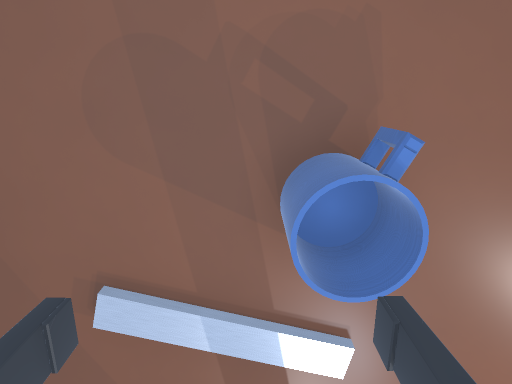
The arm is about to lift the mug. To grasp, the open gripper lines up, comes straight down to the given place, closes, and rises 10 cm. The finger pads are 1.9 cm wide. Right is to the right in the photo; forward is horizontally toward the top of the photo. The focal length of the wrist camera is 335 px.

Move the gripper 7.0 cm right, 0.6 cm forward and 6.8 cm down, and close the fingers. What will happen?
The fingers miss it, and close on air.

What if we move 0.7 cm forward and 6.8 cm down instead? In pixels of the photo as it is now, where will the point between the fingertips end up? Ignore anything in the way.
[235, 231]

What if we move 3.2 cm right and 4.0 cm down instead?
[300, 266]

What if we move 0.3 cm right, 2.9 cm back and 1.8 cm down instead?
[237, 350]

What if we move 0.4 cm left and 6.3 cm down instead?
[226, 246]
